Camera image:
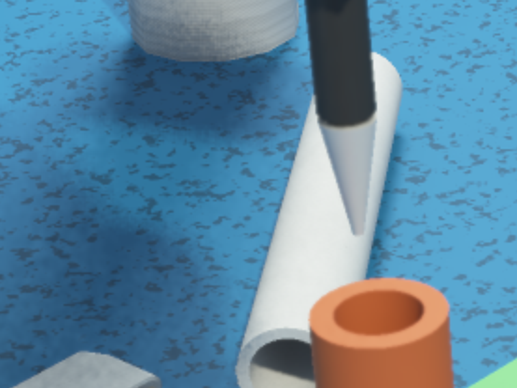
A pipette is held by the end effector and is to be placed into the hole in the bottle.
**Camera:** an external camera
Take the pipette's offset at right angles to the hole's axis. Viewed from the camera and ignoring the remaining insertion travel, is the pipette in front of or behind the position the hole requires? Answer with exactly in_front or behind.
behind
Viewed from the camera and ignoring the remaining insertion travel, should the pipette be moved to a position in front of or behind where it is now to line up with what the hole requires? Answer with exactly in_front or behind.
in_front
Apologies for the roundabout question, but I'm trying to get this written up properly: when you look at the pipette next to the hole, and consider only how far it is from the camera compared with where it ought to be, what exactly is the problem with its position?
It's too far from the camera
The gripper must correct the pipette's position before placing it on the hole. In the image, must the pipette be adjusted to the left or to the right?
To the right
